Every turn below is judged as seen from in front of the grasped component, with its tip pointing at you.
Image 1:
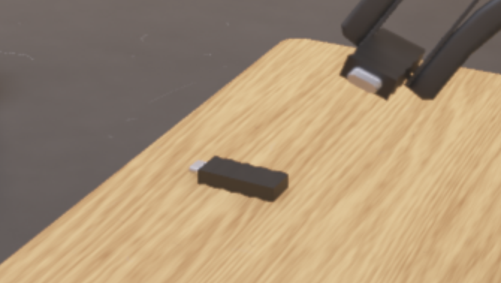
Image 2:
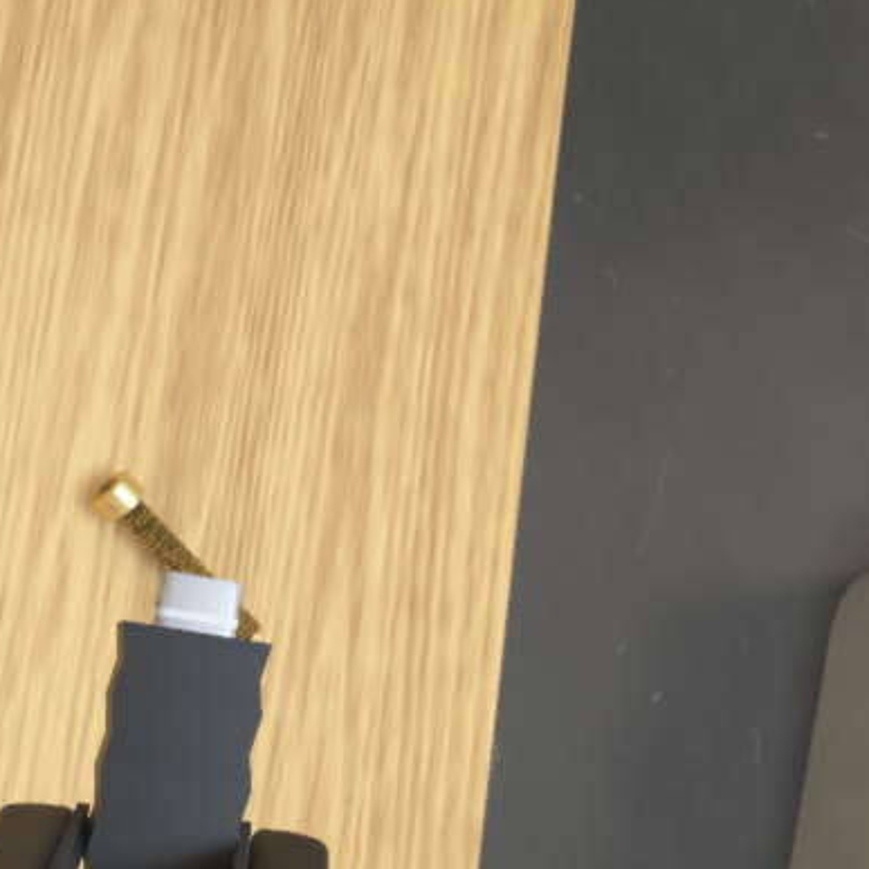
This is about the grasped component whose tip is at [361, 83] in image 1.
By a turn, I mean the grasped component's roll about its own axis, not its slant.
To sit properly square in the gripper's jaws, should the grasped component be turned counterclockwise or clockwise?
Clockwise
